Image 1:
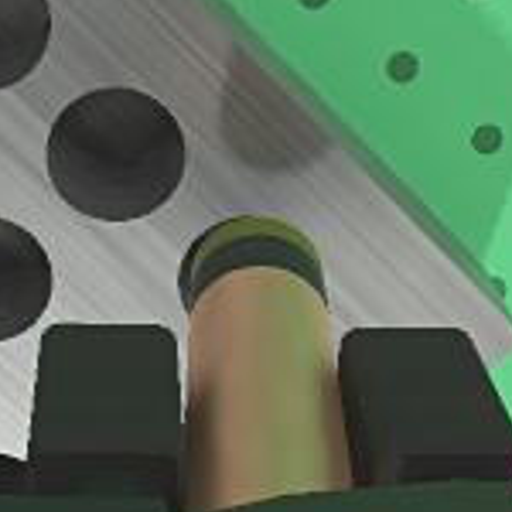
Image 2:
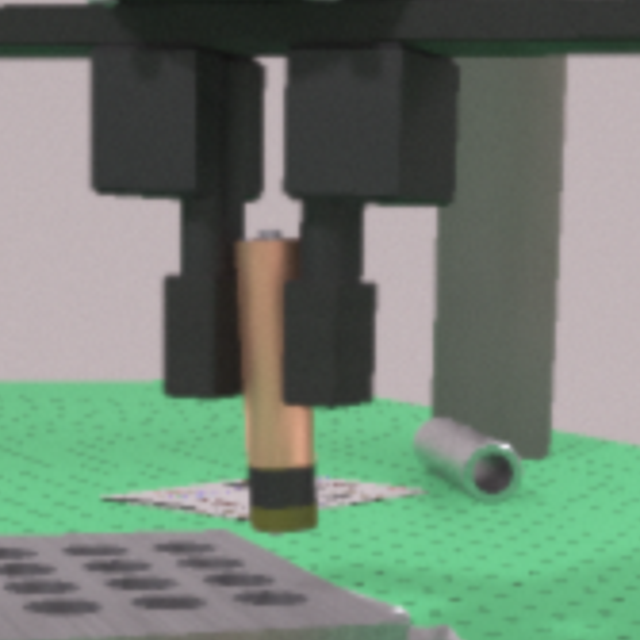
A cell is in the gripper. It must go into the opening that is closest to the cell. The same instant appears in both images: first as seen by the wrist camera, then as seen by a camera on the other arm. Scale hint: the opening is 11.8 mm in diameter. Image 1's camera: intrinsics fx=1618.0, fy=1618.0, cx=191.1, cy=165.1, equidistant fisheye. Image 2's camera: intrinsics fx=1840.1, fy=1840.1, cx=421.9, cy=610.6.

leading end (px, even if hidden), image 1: [257, 276]
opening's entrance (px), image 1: [246, 281]
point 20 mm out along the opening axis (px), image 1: [265, 377]
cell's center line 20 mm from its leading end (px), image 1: [262, 393]
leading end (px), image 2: [284, 528]
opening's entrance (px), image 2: [270, 598]
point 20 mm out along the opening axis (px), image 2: [273, 468]
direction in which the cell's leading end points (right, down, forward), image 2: [0.03, 0.98, 0.21]
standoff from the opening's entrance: 10.2 mm
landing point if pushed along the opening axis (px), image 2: [283, 593]
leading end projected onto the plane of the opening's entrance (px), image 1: [247, 233]
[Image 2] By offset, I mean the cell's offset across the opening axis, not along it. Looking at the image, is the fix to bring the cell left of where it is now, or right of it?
The fix is to bring it left.
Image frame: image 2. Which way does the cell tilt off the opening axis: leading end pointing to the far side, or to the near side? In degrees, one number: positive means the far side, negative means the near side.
1
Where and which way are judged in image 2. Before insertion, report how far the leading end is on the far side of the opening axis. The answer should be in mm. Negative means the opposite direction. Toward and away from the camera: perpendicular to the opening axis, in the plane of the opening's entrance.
3.9
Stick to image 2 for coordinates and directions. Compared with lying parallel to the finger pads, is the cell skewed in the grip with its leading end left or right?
right
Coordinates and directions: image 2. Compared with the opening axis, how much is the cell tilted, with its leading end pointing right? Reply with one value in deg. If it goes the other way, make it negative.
4
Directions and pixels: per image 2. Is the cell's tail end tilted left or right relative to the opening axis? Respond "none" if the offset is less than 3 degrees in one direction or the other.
left
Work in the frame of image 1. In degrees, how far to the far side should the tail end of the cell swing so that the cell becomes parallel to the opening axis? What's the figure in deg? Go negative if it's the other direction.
-2
